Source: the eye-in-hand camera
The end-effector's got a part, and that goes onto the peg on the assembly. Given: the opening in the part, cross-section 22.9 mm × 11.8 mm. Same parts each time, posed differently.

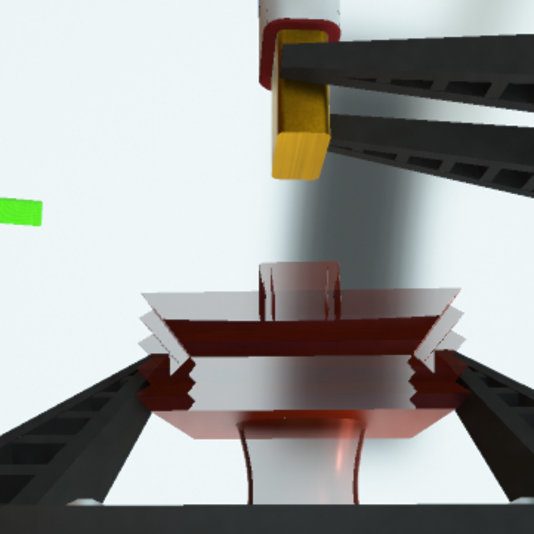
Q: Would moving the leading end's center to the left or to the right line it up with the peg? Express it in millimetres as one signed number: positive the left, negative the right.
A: -0.4
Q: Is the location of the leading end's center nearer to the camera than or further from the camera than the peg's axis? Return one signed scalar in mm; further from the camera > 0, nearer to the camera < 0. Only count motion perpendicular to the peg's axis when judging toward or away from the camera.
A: 5.3
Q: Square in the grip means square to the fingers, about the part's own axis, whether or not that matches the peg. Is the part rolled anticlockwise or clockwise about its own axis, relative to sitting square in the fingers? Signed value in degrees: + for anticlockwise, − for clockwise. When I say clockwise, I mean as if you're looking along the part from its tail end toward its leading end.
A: 0
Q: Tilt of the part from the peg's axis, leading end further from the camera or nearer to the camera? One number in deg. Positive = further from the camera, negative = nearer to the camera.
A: 0
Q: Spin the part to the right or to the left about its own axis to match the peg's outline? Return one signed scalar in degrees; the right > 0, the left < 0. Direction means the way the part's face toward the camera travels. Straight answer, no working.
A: 6
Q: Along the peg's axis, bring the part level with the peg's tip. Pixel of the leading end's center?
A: [297, 168]
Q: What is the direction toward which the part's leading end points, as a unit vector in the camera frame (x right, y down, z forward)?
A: [0.00, -0.95, 0.31]

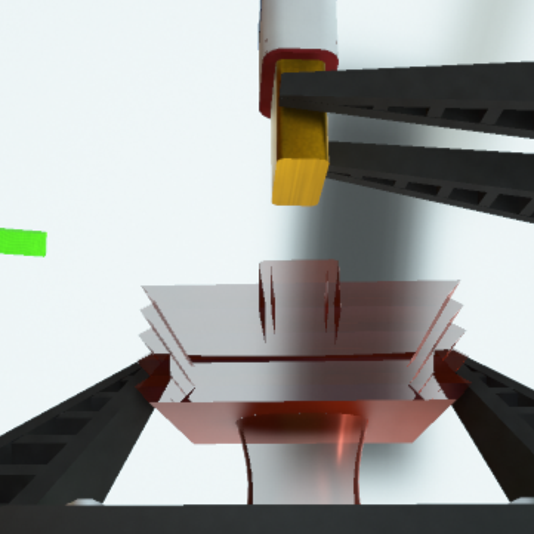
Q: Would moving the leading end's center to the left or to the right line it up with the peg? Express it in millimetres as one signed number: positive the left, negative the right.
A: -0.3
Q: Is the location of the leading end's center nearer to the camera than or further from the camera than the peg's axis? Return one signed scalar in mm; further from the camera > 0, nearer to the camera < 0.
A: 3.2
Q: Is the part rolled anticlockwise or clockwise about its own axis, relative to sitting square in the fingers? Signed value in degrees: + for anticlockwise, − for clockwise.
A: 0
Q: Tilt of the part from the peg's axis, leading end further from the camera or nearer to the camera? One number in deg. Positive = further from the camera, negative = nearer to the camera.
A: 0
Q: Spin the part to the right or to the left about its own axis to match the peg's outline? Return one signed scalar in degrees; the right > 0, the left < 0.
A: 6
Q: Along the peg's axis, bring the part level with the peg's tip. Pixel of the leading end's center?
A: [297, 190]
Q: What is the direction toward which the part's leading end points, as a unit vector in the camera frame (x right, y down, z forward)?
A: [0.00, -0.93, 0.35]

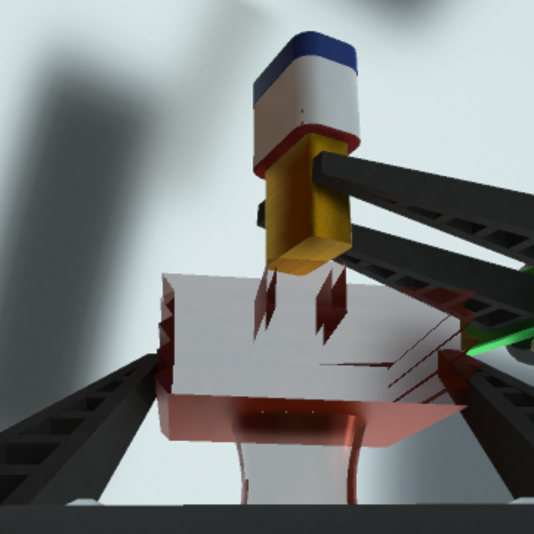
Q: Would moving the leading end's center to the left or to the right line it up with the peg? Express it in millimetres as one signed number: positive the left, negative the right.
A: -2.4
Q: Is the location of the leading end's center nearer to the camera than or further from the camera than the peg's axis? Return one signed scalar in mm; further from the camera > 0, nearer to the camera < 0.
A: -4.1
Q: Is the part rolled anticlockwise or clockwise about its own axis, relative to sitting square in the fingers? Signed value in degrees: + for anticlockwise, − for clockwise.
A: -10
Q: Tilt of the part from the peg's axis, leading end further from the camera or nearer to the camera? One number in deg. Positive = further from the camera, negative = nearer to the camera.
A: 1
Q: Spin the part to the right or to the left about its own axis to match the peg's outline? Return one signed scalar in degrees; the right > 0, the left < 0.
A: 21
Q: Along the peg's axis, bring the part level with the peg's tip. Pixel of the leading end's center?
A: [296, 250]
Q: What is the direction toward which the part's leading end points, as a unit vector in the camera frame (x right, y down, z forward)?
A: [0.02, -0.93, 0.36]

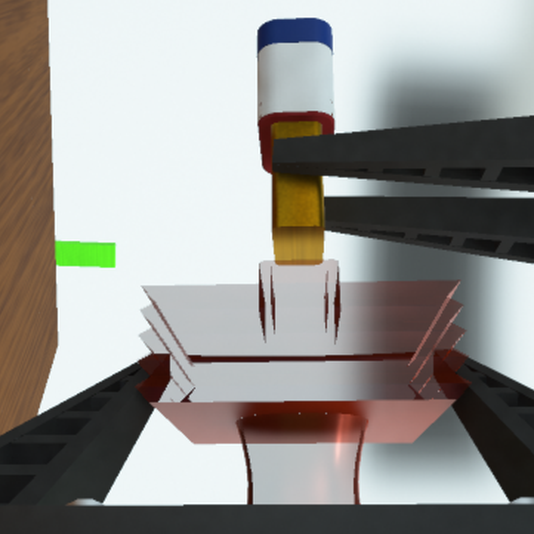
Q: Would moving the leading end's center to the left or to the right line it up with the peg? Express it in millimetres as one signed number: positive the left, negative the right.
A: 0.0
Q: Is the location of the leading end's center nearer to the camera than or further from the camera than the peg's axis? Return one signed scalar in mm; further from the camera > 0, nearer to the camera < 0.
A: 0.0
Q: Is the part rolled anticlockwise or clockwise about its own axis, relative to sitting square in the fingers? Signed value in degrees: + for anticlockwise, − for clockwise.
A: 0
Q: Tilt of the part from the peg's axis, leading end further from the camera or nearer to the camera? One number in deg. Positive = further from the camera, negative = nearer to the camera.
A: 0
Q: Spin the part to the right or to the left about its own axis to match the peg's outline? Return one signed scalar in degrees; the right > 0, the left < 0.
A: 0
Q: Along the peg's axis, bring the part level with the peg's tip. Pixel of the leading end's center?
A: [298, 247]
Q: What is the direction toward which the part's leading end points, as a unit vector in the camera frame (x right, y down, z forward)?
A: [0.00, -0.93, 0.35]

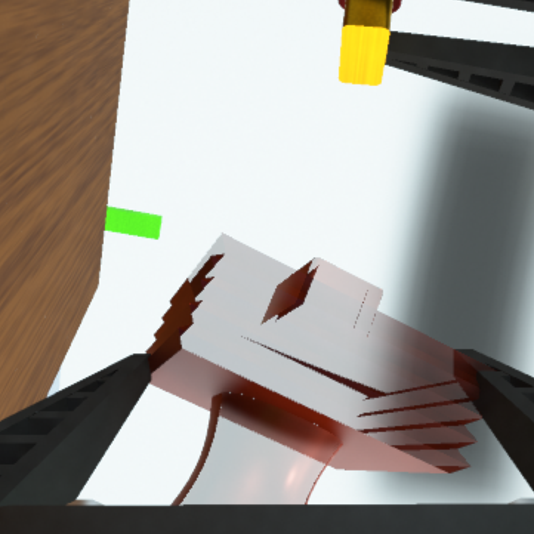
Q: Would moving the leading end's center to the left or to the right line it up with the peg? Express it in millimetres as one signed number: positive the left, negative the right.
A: -1.8
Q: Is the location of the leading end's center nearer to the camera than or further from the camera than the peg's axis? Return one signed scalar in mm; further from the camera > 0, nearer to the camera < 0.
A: 0.4
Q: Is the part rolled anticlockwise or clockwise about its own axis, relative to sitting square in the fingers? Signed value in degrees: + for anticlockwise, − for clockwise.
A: -21
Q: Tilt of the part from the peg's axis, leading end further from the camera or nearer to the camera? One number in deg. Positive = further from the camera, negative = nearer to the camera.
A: 1
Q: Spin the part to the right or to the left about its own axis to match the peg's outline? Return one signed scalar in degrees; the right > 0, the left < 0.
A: -21
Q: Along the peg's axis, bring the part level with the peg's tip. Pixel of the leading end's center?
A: [355, 57]
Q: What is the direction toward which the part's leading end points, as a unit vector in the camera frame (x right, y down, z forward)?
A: [0.37, -0.87, 0.33]
